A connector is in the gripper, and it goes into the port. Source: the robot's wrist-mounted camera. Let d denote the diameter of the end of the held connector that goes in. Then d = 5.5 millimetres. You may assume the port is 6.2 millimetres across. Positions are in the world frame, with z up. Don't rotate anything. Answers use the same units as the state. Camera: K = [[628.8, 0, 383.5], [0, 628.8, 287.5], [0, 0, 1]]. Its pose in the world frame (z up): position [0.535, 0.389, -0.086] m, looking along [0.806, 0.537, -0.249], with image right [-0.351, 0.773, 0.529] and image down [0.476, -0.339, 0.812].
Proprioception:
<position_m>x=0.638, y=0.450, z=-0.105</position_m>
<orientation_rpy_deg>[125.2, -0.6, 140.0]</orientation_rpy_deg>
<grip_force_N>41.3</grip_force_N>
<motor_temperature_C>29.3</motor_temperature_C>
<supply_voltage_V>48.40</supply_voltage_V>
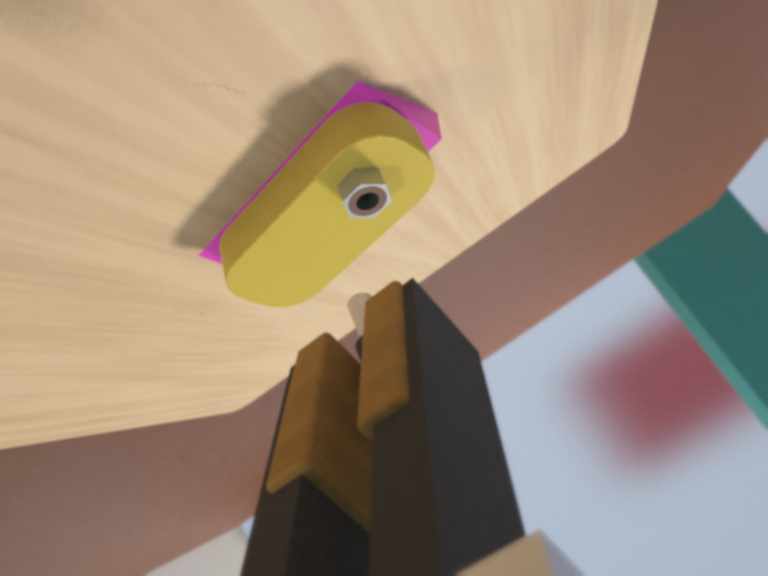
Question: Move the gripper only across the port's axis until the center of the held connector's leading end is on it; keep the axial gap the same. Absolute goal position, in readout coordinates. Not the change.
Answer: x=0.644, y=0.463, z=-0.099
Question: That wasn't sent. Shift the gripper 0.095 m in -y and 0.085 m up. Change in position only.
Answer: x=0.000, y=-0.095, z=0.085
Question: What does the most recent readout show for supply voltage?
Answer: 48.40 V
